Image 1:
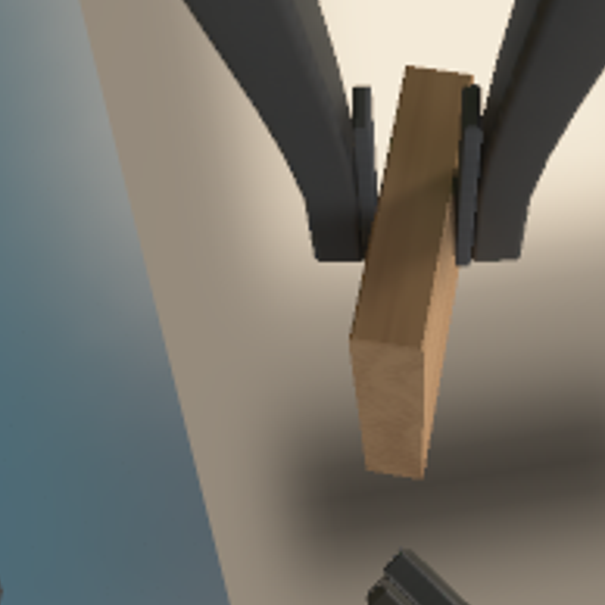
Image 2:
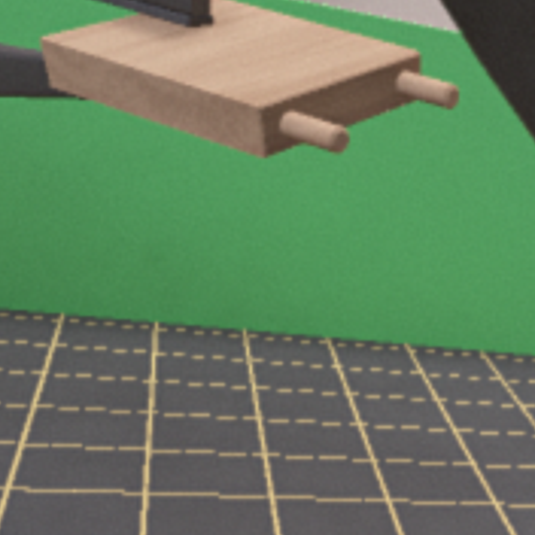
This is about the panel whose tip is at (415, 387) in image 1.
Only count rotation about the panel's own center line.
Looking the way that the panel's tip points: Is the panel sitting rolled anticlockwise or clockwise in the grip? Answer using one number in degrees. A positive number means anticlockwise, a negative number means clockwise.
-10

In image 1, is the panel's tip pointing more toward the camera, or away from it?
away

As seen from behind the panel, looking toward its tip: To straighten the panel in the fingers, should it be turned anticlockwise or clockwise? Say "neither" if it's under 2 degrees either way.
anticlockwise

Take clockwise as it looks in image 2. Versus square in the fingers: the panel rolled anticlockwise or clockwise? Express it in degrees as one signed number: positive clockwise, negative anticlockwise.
-10

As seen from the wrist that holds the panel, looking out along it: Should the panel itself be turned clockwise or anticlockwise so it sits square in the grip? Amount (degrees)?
10 degrees anticlockwise
